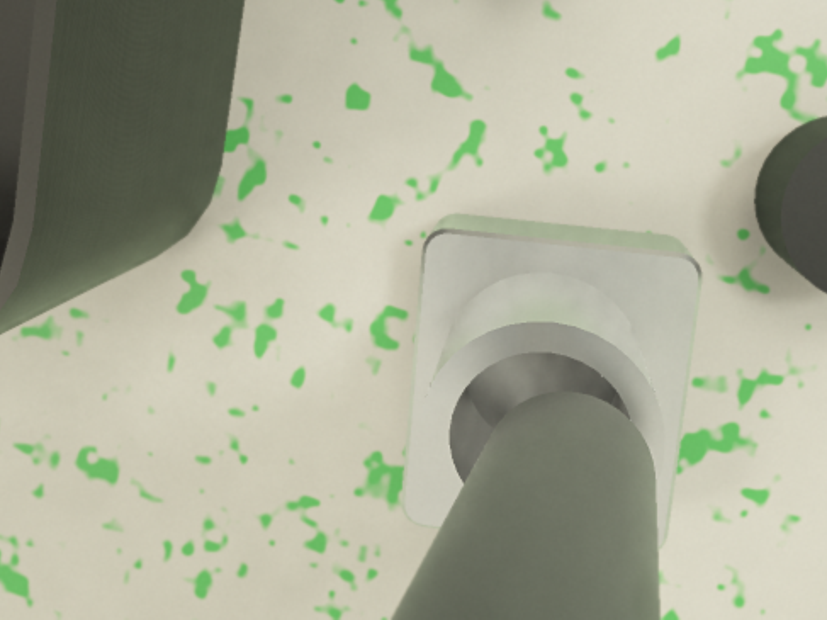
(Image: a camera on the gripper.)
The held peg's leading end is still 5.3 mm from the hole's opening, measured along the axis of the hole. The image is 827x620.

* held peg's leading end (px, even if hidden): (568, 472)
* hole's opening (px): (540, 440)
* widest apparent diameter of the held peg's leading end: 153 px
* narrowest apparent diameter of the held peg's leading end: 142 px
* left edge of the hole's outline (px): (449, 440)
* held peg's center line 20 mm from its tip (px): (554, 532)
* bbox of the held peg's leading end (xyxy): [494, 399, 644, 545]
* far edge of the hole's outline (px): (542, 526)
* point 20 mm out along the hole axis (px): (539, 507)
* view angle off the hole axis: 23°
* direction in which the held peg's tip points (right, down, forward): [0.20, -0.06, 0.98]
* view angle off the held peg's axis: 20°
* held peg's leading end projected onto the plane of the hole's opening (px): (567, 456)
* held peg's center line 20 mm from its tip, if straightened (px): (572, 549)

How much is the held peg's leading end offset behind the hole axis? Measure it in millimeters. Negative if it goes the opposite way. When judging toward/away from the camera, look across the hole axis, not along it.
2.3

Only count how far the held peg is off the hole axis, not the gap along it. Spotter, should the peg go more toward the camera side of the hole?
Yes

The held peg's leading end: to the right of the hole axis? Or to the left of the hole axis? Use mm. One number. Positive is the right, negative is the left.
3.7

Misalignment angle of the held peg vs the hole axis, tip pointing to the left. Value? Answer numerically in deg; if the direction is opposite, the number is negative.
-6

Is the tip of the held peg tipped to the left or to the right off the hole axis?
right

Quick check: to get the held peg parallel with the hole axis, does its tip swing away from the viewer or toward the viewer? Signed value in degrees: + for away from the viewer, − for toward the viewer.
-6

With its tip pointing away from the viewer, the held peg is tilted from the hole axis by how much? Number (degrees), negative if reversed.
6
